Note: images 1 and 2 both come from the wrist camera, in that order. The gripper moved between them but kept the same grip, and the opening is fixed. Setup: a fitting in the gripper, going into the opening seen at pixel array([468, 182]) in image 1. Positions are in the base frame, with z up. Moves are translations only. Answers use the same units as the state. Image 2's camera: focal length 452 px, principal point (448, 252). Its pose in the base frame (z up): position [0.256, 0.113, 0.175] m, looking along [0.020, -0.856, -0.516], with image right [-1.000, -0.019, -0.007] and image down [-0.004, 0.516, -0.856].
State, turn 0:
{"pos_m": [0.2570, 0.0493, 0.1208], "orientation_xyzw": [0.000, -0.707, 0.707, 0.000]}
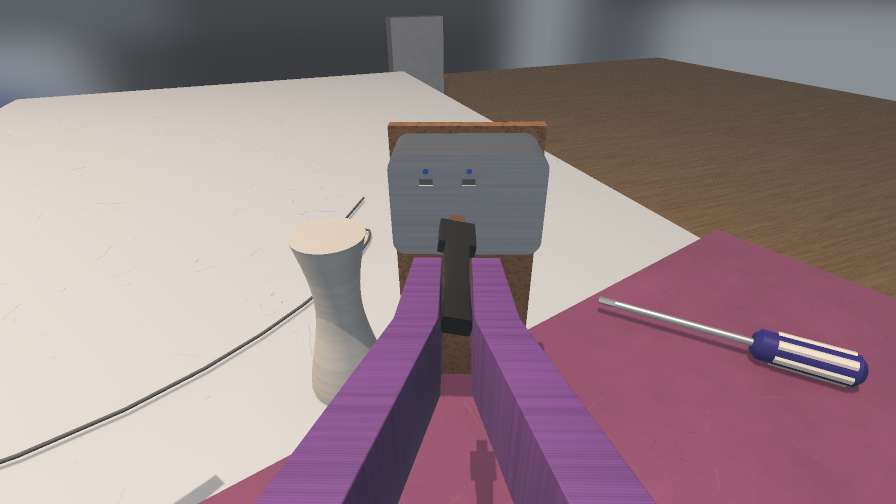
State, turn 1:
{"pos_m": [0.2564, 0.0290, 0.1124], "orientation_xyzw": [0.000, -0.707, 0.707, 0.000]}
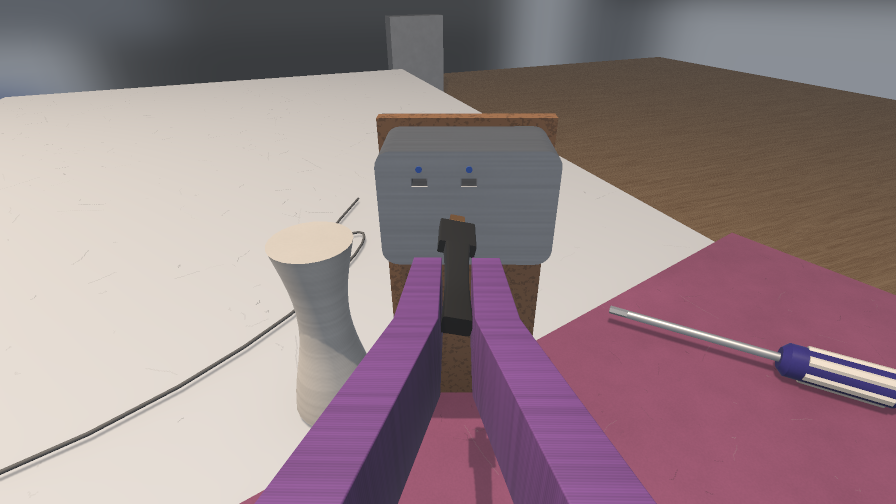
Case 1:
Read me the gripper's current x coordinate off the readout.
0.2564 m

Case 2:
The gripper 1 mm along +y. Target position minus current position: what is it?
[0.0000, 0.0010, 0.0000]

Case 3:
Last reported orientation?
[0.000, -0.707, 0.707, 0.000]
